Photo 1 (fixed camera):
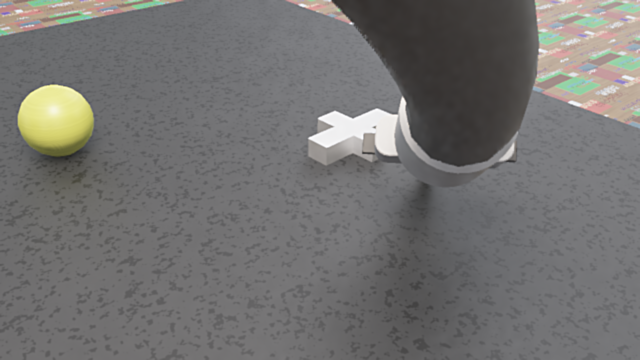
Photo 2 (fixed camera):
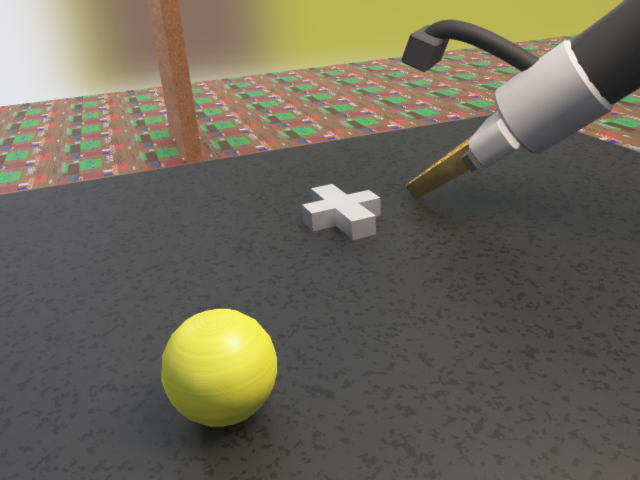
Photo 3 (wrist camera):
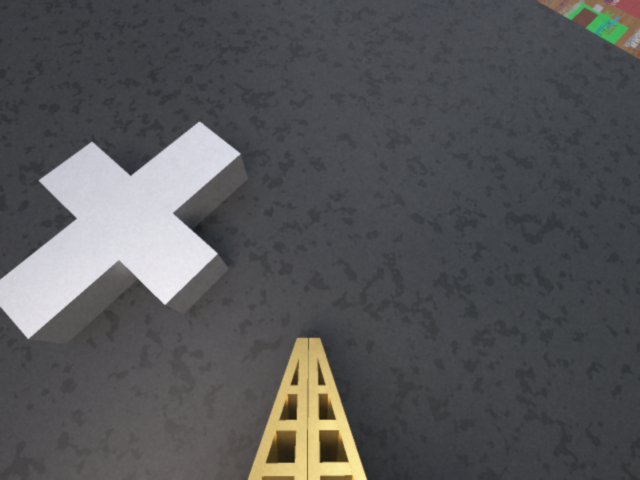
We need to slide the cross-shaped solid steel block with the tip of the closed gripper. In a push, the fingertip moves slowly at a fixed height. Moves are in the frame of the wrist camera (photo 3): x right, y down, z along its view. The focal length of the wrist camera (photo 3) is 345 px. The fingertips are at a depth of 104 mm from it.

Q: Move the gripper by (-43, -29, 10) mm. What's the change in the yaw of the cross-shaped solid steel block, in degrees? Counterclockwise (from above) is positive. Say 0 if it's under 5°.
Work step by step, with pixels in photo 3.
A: The push goes from (308, 356) to (178, 259).
In photo 3, it goes mostly left.
The center of mass is at (136, 226).
The push's line passes through the center of mass.
Pushing left, through the center of mass, slides it with almost no turn.
Answer: 0
